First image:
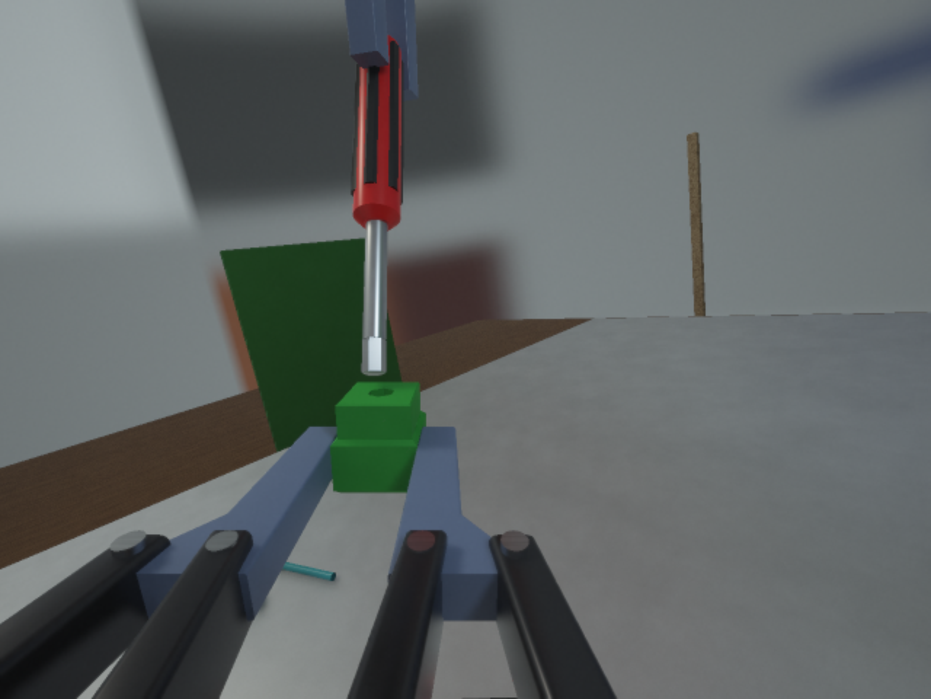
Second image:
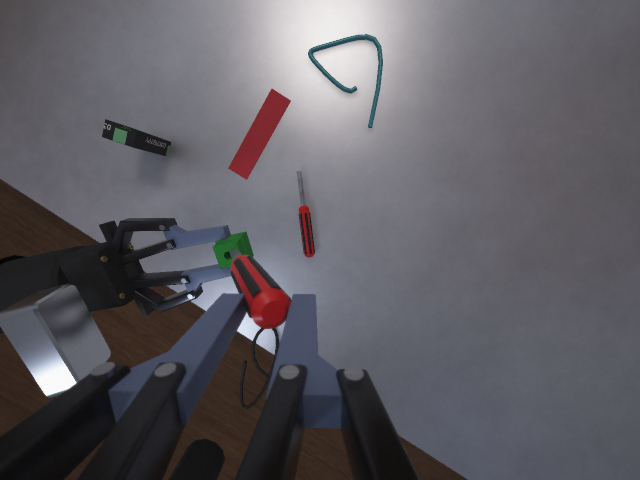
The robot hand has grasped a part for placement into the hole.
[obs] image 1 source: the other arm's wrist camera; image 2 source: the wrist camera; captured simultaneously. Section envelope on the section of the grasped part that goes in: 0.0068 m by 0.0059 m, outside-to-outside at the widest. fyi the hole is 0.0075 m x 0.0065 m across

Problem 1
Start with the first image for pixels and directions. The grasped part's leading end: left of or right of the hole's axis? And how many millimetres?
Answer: 1.8 mm left
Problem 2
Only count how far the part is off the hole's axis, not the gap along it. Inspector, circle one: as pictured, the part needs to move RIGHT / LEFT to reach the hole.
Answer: Right
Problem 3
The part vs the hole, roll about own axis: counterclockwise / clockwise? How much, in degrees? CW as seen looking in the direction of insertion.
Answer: Unclear from this view: probably between 17° clockwise and 12° counterclockwise. I'd look again from closer, or from another side.
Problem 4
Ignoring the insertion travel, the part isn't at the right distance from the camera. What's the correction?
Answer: Bring it closer to the camera.
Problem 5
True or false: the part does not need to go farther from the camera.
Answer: True
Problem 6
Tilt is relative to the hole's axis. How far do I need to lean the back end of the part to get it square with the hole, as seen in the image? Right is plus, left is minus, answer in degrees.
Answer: -4°
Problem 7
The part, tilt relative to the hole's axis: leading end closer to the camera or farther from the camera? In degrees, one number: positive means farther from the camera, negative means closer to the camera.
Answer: -26
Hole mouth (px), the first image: (381, 392)
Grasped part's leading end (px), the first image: (373, 373)
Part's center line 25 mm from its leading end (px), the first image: (375, 292)
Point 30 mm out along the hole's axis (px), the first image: (375, 280)
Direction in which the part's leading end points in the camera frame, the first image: [0.04, 0.97, -0.24]
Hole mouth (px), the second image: (228, 255)
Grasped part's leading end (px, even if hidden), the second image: (233, 251)
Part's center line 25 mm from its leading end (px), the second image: (238, 258)
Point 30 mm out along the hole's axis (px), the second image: (213, 271)
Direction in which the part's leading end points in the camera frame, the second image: [-0.41, -0.14, 0.90]
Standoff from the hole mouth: 3.4 mm
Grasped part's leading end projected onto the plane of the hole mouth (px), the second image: (235, 250)
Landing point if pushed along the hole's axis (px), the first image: (374, 385)
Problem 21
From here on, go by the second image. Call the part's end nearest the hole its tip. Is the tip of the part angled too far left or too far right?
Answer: Too far left
